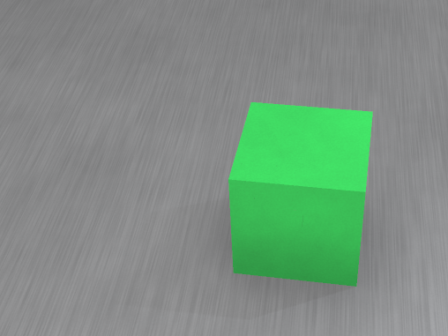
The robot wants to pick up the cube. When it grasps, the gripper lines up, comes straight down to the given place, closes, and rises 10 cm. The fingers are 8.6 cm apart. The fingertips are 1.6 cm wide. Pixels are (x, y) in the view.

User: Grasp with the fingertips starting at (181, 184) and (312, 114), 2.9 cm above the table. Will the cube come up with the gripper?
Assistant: No.
